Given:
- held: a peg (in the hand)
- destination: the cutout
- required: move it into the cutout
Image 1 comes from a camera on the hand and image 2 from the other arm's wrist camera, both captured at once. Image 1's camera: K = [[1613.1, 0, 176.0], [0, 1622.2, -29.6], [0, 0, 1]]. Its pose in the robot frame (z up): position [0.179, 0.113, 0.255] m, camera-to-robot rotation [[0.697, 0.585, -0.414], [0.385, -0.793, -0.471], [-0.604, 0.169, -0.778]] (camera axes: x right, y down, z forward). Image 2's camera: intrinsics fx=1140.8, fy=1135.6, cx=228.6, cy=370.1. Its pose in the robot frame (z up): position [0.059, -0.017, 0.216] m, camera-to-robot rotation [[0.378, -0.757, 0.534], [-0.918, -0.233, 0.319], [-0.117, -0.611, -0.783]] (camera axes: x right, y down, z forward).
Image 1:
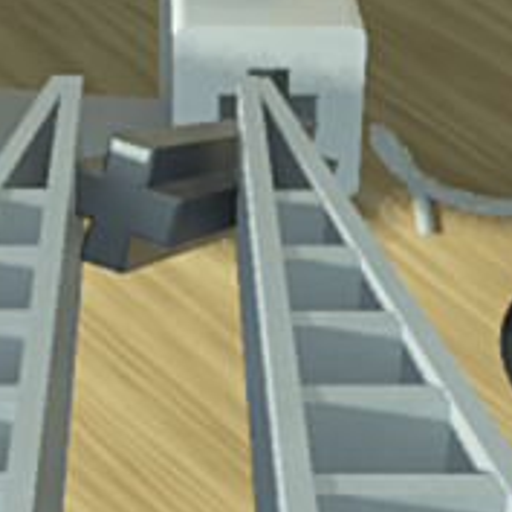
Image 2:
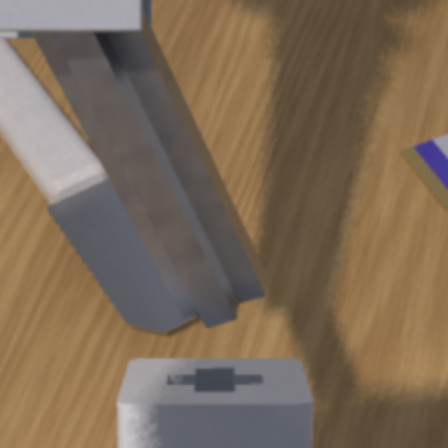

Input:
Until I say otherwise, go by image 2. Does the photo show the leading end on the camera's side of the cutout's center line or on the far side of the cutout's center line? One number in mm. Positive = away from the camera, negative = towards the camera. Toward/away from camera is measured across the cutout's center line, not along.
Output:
1.8
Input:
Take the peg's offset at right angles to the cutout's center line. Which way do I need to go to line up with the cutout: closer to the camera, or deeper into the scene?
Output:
Closer to the camera.
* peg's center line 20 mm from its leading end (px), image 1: (231, 177)
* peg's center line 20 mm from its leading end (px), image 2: (148, 143)
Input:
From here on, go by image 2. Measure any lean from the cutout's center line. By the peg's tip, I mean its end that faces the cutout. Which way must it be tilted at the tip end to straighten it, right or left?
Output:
left
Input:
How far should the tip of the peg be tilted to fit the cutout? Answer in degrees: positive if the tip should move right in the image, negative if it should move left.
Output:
-23.0°
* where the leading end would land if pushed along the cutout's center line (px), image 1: (284, 125)
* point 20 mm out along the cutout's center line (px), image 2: (214, 195)
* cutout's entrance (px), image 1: (267, 113)
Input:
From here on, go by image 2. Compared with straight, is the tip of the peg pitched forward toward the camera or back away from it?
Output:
The tip is pitched back away from the camera.
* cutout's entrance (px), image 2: (215, 379)
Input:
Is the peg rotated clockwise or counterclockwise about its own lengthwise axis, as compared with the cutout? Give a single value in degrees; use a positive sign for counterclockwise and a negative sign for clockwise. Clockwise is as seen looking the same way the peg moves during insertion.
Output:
-11.5
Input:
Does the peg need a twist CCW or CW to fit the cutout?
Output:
It needs an 11.5° twist CCW.
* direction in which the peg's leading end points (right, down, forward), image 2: [0.39, 0.75, 0.54]
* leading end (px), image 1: (289, 163)
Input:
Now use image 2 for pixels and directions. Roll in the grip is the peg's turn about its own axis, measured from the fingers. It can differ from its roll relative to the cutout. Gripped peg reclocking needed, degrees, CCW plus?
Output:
+15.9°
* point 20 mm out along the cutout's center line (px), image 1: (280, 209)
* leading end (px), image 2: (227, 300)
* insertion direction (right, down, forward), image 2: [0.00, 0.97, 0.24]
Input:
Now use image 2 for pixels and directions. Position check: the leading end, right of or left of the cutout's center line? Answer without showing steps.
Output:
right
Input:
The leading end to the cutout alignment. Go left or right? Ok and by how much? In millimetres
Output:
1.3 mm left
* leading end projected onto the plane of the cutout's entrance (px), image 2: (227, 375)
